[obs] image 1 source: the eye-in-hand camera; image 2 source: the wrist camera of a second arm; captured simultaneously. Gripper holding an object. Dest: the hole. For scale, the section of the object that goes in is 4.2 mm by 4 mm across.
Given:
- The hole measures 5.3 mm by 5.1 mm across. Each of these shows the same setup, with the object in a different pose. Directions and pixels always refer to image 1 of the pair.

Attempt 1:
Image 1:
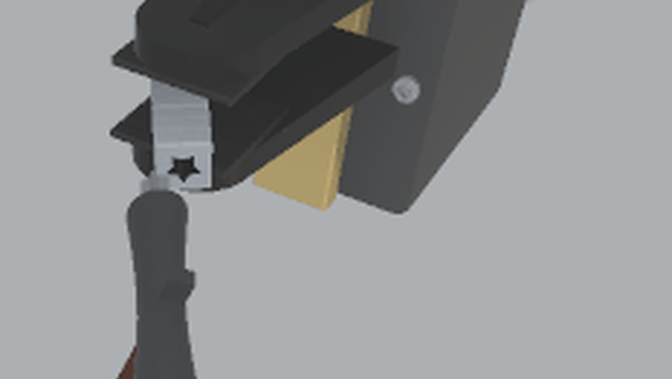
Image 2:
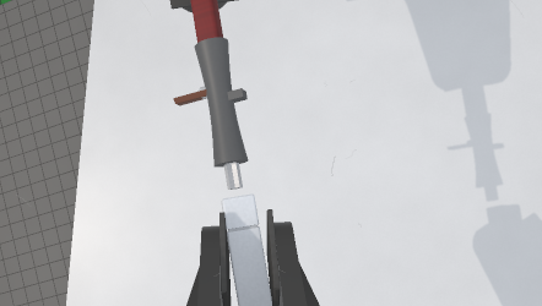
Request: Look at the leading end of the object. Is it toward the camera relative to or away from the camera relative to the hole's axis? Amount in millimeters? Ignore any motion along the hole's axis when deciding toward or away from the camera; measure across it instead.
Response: toward, 0.3 mm
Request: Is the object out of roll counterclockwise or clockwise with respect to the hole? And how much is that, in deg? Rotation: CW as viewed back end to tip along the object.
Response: clockwise, 23°
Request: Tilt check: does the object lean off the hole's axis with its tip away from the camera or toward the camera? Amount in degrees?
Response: 0°
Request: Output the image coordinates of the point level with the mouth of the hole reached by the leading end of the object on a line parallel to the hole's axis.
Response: (154, 168)

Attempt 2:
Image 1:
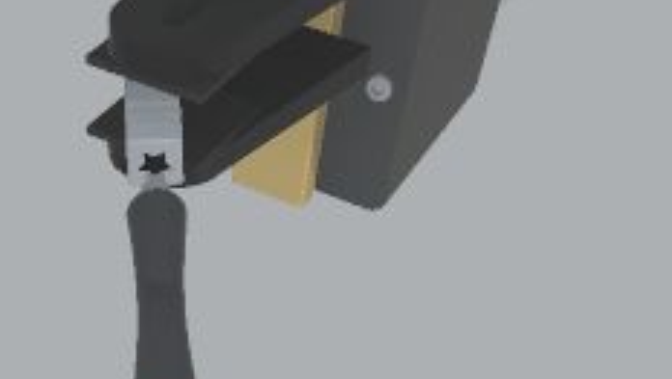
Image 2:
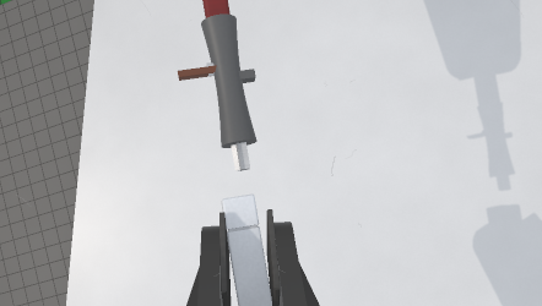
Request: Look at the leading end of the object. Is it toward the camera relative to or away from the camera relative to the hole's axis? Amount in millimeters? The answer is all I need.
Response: toward, 2.9 mm
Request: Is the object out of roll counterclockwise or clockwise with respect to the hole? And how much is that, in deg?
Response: 0°
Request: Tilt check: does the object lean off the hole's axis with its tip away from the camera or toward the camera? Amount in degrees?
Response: 0°
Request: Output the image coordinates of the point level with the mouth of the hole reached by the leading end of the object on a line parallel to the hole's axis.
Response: (153, 148)

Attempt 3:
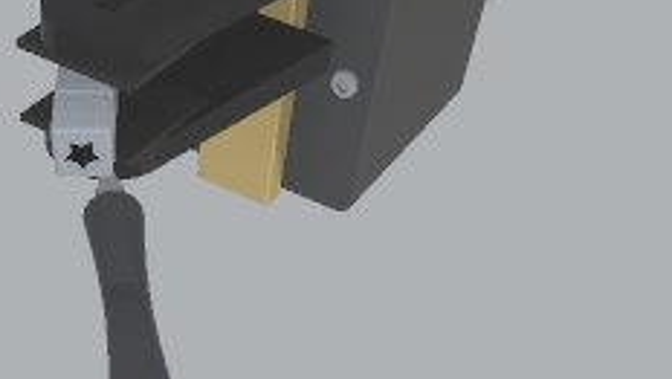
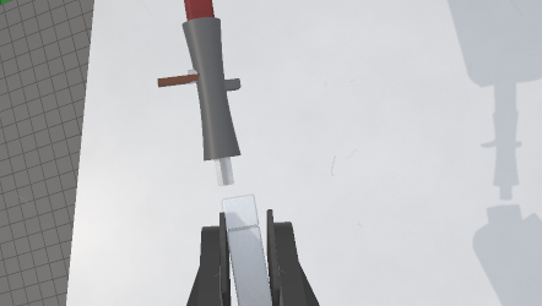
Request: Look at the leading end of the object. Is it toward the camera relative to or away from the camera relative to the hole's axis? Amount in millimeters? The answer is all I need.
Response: away, 1.8 mm
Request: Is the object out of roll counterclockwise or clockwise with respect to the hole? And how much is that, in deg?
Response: counterclockwise, 5°
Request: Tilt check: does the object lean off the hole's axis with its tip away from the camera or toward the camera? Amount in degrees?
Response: away, 1°
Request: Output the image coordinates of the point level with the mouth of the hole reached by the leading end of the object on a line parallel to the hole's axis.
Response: (109, 167)

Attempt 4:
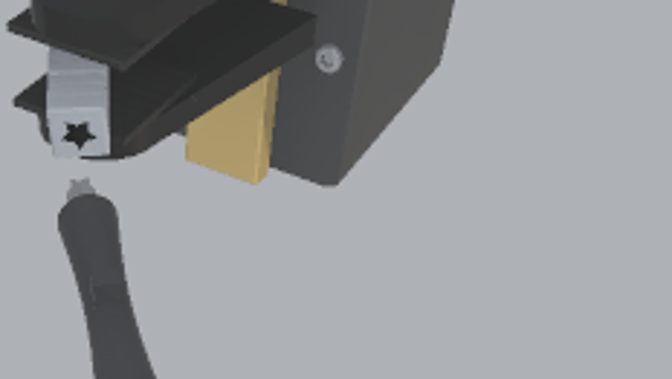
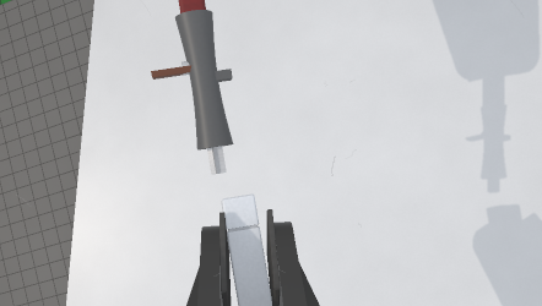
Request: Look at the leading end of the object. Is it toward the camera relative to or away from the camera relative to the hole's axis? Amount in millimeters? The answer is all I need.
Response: away, 3.5 mm
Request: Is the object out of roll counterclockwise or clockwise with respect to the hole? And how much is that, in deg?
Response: clockwise, 1°
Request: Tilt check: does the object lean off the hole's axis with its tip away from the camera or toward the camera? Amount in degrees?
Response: away, 1°
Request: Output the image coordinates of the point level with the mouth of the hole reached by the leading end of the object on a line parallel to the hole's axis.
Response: (80, 154)

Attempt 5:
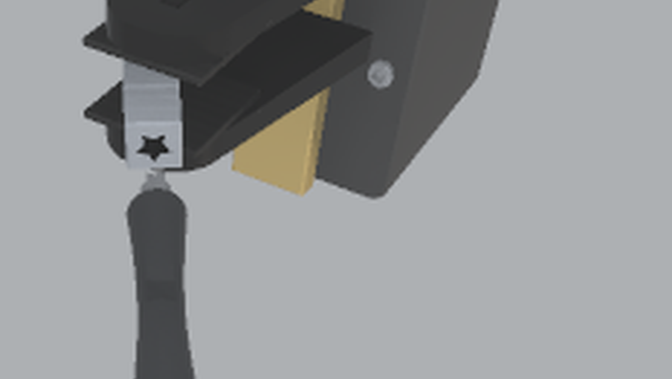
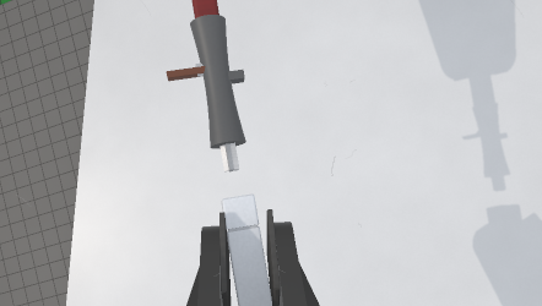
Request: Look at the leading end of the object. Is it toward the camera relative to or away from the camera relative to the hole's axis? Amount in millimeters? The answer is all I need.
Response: 0.0 mm
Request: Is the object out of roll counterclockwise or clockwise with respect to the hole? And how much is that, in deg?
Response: 0°
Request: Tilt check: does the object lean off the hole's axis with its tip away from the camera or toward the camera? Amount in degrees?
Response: 0°
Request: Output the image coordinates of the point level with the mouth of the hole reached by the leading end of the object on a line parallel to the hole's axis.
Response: (153, 147)

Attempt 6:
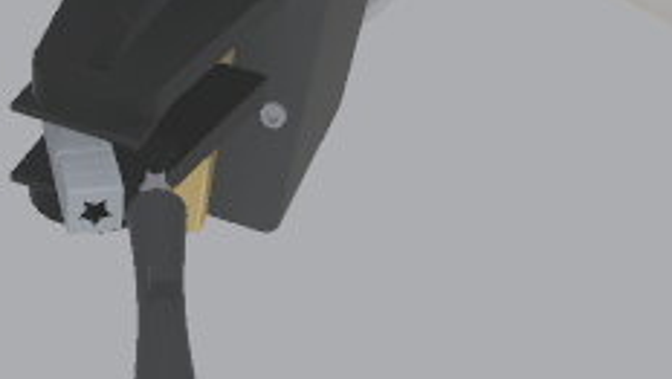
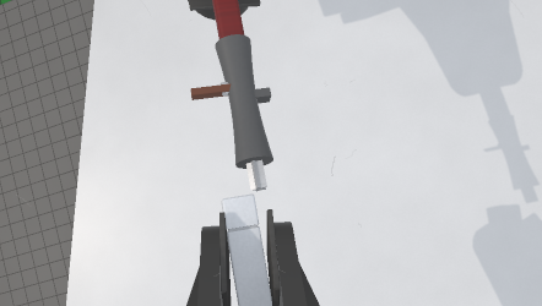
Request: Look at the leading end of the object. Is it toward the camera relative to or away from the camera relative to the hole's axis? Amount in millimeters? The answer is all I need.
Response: toward, 3.1 mm
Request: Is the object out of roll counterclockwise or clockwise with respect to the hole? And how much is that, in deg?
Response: counterclockwise, 2°
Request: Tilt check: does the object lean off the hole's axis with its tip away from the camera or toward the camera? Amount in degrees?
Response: away, 3°
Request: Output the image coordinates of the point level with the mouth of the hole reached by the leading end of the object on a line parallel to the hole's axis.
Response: (154, 179)
